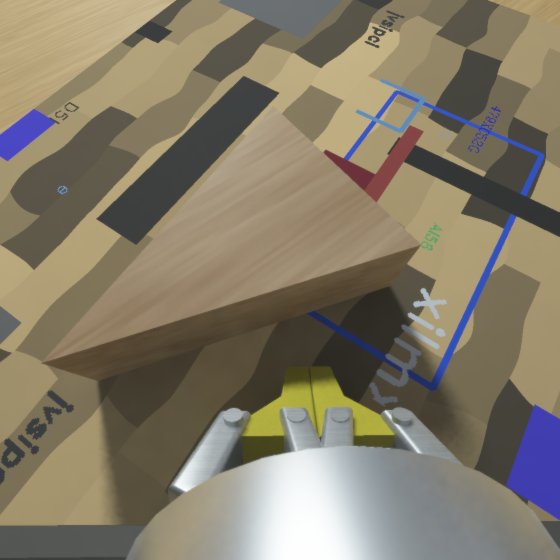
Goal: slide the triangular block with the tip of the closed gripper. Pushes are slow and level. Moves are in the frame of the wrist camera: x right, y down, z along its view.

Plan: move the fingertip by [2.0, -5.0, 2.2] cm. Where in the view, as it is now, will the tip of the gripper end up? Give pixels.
[356, 234]

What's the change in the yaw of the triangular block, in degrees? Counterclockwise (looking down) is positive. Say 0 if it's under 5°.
27
